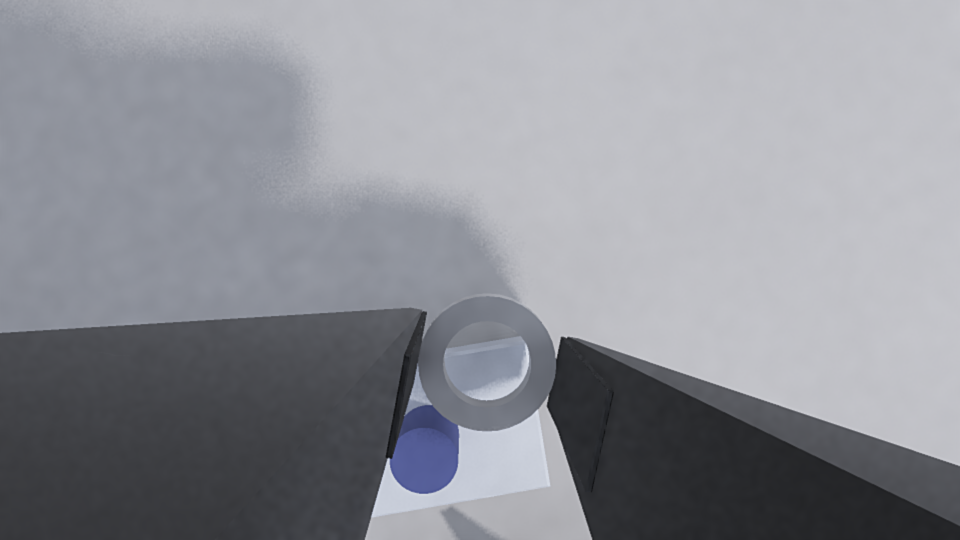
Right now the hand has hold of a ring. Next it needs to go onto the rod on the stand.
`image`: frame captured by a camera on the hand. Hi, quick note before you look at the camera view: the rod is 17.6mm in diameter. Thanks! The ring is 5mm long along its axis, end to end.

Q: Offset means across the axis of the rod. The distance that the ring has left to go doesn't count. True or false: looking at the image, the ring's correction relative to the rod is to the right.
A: False

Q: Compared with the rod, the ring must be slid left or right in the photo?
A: Left

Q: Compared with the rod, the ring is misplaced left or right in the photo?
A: Right

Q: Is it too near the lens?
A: Yes
